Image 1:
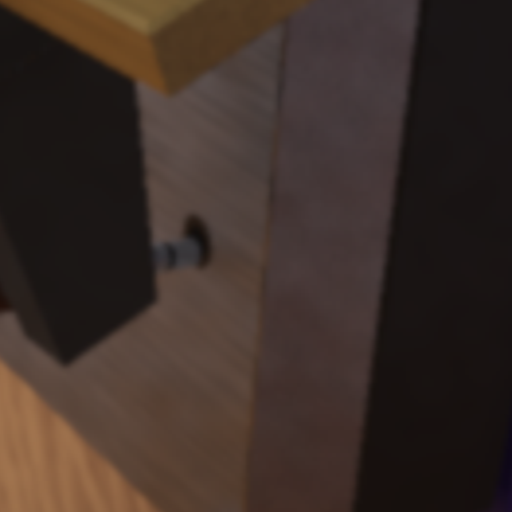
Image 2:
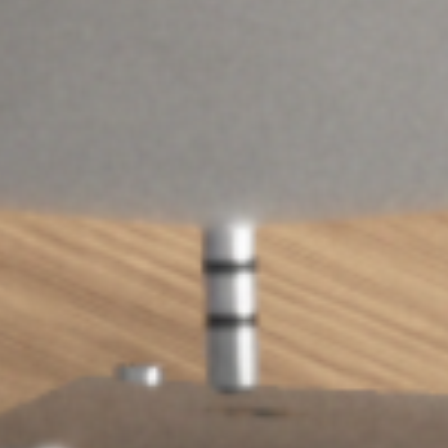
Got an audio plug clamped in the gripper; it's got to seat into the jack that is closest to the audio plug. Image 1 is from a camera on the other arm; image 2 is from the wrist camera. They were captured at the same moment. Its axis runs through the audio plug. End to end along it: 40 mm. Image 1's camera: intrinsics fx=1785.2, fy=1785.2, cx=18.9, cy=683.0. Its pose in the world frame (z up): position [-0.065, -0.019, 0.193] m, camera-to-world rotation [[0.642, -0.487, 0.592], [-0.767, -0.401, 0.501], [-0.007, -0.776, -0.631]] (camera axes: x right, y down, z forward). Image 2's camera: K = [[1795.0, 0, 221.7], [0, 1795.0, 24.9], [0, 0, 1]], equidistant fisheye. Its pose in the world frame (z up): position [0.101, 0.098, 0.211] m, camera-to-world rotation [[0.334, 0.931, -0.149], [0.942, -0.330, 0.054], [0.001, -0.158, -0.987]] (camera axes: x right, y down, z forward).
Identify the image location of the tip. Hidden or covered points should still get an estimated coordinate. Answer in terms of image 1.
[194, 252]

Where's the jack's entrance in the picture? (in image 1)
[197, 241]

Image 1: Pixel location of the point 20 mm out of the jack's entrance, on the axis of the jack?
[56, 275]

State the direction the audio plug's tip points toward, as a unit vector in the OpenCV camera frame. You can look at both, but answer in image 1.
[0.84, -0.24, 0.49]

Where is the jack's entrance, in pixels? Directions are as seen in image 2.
[255, 412]

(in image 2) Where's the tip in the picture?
[233, 390]

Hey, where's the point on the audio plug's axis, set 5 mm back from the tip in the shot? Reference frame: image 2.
[230, 314]

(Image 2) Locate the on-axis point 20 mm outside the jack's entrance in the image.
[271, 104]

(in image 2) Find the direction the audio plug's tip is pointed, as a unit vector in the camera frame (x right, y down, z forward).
[0.03, 1.00, -0.03]

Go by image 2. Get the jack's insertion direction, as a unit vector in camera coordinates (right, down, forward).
[-0.05, 0.99, -0.16]

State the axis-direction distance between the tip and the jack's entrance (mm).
1.3 mm

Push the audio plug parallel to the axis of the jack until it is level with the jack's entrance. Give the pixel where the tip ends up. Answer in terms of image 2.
[231, 410]

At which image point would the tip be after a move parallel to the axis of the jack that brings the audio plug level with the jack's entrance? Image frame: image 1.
[203, 250]

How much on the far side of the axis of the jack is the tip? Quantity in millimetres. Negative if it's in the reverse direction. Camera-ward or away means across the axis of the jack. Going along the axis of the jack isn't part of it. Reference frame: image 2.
0.5

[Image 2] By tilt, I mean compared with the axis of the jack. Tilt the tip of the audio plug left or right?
Left

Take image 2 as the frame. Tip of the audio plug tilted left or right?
Right

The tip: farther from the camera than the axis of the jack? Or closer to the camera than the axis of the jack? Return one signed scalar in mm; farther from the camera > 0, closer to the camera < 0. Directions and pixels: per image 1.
-1.0

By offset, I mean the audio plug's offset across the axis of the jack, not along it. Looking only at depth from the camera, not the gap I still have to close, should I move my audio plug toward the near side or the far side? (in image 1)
Toward the far side.
